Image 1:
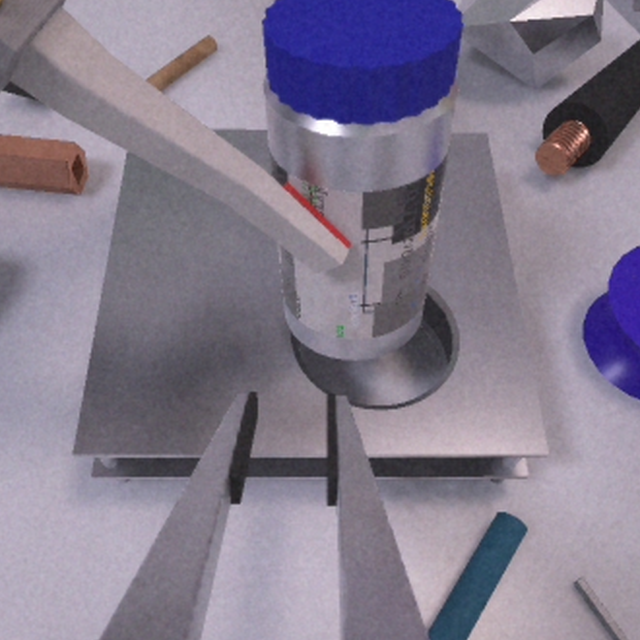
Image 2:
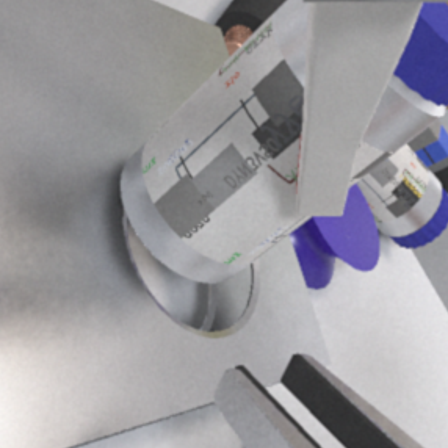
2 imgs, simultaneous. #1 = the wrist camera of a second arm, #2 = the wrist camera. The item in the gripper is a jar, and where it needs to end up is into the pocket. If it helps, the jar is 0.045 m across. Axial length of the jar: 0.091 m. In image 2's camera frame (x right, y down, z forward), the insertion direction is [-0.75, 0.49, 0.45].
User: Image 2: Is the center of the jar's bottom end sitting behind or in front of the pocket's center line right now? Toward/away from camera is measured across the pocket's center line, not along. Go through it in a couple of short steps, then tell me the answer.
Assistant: Image 2: leading end at (182, 214), pocket at (197, 241)
Image 1: leading end at (353, 310), pocket at (375, 333)
Let g be the gap along the axis, d the offset away from image 2's camera, and s the offset downward in image 2
s ≈ -8.9 mm
In image 2 it looks -0.4 mm out along the axis: 0.78 g + 0.62 d + 0.02 s = -0.4
In image 1 it looks -8.6 mm across the axis (right is positive): 0.84 d + 0.54 s = -8.6
Solving: g = 3.3 mm, d = -4.5 mm
Answer: in front
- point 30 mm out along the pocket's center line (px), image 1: (386, 277)
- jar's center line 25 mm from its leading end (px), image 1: (355, 252)
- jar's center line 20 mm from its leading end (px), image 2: (227, 176)
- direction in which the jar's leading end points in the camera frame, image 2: [-0.66, 0.62, 0.42]
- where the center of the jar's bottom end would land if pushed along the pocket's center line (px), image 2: (175, 219)
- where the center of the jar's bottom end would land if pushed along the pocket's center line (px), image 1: (352, 316)

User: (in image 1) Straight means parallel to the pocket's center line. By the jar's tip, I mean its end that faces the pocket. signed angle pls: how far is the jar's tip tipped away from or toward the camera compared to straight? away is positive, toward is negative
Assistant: -8°

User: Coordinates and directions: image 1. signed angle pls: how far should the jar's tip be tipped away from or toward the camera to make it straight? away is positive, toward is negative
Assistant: +8°
